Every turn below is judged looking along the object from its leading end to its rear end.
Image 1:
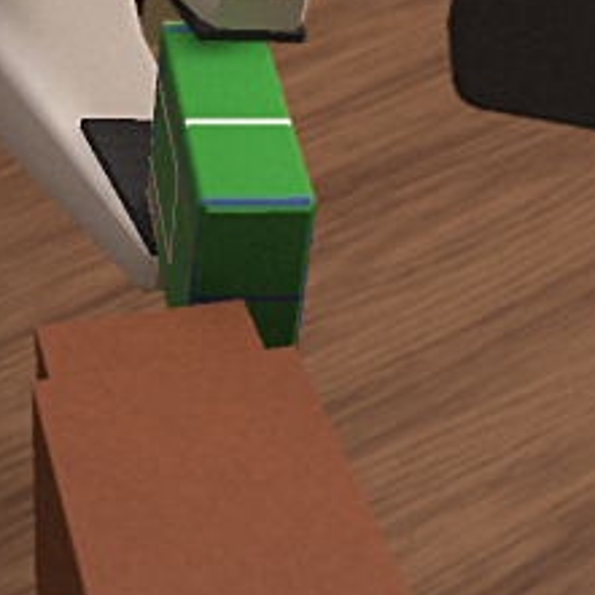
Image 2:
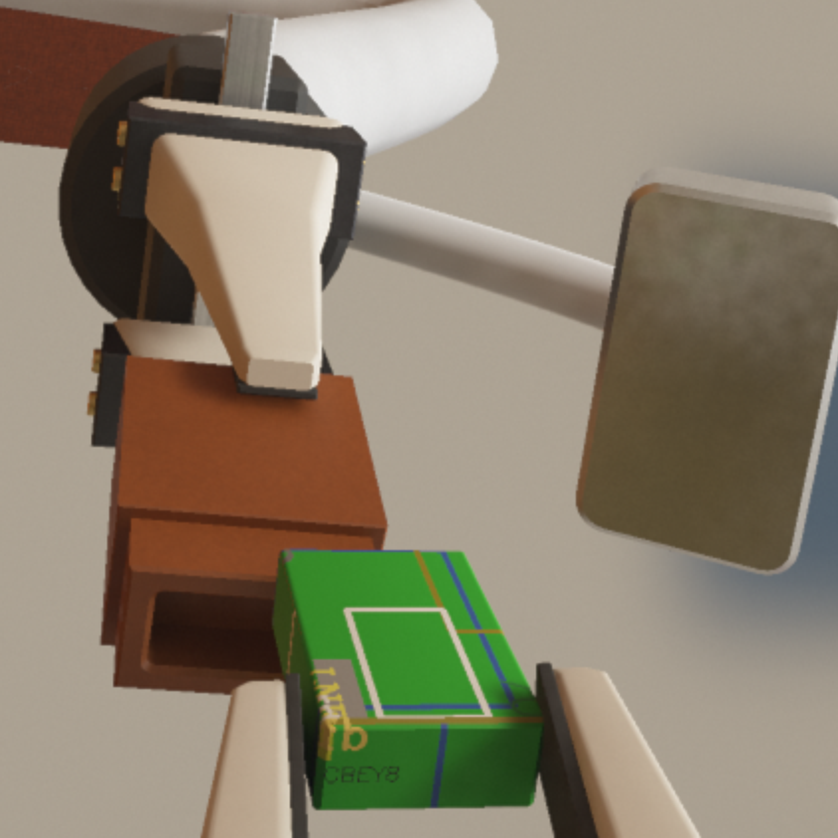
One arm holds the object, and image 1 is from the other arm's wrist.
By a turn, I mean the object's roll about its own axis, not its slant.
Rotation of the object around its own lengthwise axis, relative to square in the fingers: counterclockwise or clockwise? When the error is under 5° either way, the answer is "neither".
counterclockwise
